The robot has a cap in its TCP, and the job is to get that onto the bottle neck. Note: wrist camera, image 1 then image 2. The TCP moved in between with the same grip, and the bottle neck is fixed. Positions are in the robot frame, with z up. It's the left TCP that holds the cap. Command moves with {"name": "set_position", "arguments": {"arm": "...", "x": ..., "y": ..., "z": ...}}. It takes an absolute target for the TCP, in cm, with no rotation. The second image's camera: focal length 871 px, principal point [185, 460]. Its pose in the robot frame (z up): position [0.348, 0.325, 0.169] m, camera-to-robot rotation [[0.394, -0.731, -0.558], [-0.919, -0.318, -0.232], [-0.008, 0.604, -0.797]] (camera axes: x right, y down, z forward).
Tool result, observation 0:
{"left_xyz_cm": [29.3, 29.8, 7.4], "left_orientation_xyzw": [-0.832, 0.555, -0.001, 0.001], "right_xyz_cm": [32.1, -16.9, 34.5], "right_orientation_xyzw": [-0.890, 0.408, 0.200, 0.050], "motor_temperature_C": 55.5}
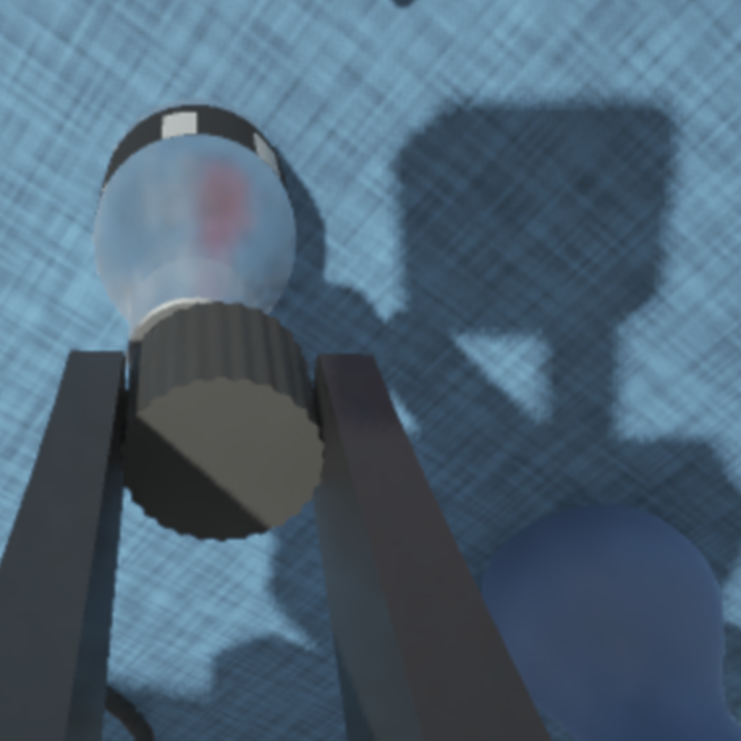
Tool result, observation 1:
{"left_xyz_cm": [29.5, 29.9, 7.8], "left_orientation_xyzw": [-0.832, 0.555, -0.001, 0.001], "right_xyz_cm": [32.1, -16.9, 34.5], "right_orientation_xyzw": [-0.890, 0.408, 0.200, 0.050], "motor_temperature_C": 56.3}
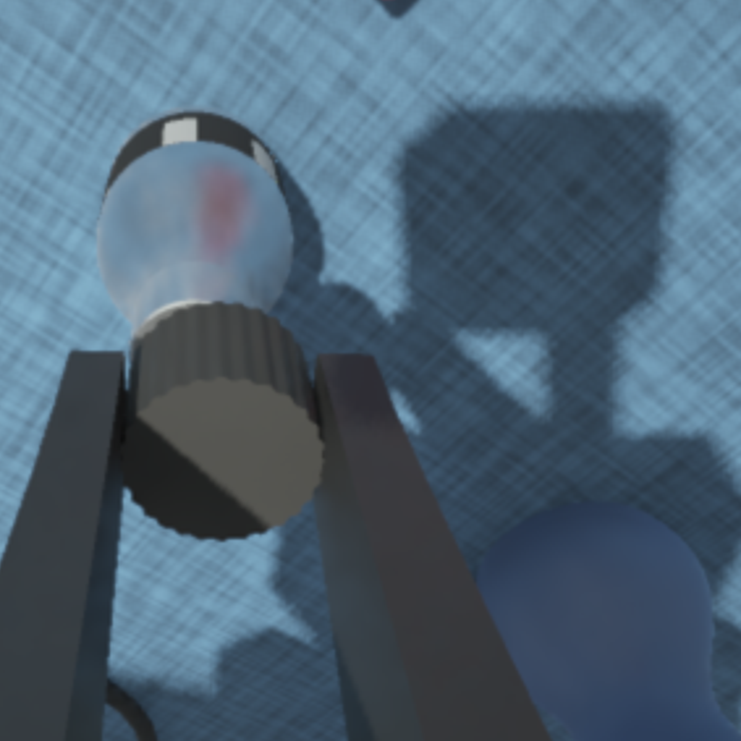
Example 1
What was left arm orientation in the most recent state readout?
[-0.832, 0.555, -0.001, 0.001]
